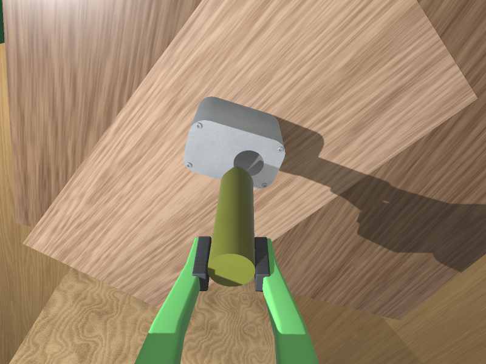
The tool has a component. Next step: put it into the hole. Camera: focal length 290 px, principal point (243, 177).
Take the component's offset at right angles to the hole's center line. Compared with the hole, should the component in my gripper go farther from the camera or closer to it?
It should go closer to the camera.
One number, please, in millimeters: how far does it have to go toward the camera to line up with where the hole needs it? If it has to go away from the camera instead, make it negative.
+3 mm
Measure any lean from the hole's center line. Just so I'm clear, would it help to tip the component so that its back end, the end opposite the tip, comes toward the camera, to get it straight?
No
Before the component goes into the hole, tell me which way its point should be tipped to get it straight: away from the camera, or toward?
Toward
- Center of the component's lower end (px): (237, 173)
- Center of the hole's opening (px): (248, 163)
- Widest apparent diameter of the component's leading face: 16 px
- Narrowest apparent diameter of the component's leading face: 14 px
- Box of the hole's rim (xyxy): [233, 150, 263, 176]
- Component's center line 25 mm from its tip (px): (236, 192)
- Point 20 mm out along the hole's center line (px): (248, 178)
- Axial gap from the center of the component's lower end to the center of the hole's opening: 8 mm
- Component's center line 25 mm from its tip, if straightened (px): (236, 194)
